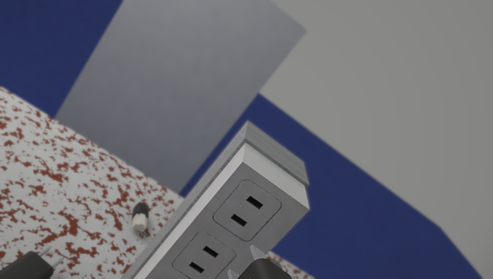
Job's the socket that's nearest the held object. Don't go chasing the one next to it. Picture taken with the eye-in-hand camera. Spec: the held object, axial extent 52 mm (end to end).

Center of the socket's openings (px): (246, 211)
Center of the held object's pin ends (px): (245, 261)
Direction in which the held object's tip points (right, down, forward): [-0.20, -0.25, 0.95]
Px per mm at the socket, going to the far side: 1.8
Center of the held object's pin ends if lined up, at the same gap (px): (241, 266)
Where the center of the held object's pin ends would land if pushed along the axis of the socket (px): (250, 207)

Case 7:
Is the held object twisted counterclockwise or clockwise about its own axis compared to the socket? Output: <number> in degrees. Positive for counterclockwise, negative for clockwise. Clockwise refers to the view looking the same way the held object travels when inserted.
-5.4

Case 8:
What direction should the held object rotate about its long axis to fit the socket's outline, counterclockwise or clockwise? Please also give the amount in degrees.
5.4 degrees counterclockwise

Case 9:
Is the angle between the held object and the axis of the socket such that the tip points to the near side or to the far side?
Far side

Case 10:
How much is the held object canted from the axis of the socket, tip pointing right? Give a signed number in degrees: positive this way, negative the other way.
-13.9

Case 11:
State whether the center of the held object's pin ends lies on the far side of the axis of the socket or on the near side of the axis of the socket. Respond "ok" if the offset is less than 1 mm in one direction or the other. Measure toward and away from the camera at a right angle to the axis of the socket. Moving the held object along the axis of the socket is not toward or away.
Near side

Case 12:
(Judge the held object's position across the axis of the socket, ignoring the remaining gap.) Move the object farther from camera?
Yes
